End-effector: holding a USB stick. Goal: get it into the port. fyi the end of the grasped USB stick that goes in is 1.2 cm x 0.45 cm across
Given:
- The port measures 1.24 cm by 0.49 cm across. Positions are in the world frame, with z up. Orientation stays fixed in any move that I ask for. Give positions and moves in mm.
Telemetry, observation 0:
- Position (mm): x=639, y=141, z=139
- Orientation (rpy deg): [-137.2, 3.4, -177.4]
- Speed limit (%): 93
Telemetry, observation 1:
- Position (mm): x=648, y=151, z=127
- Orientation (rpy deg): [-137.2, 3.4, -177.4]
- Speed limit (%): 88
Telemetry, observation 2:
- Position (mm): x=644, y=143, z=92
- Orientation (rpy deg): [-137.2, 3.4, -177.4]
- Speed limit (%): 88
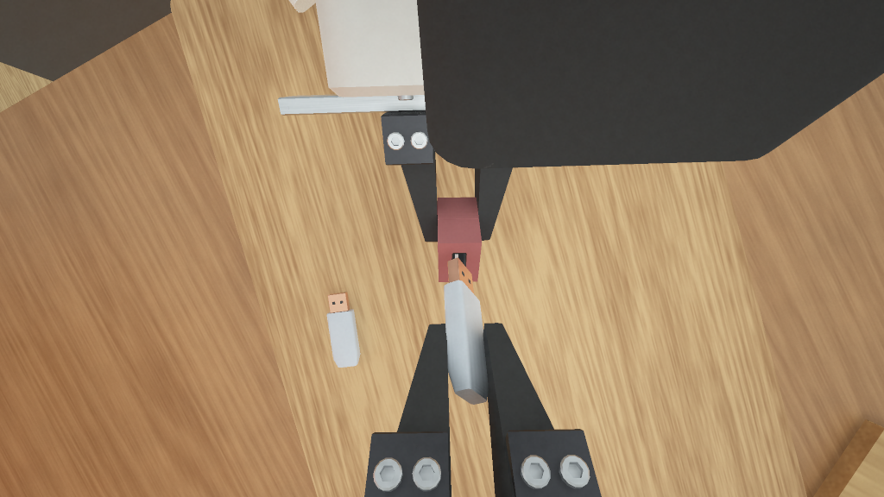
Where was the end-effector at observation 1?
x=648, y=151, z=127

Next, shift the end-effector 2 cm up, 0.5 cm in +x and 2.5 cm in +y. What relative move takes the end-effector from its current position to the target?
x=5, y=25, z=20
